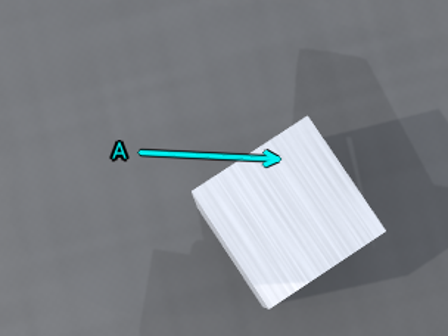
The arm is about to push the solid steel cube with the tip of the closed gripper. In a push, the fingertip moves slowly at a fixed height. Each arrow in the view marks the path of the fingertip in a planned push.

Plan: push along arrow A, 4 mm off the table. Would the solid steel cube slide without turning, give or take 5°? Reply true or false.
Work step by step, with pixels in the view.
The push goes from (140, 152) to (277, 159).
In the view, it goes mostly right.
The center of mass is at (283, 218). Projected to the push's height, it's at (280, 223).
The push's line passes above the center of mass.
Pushing right, above the center of mass, turns it clockwise.
Answer: false
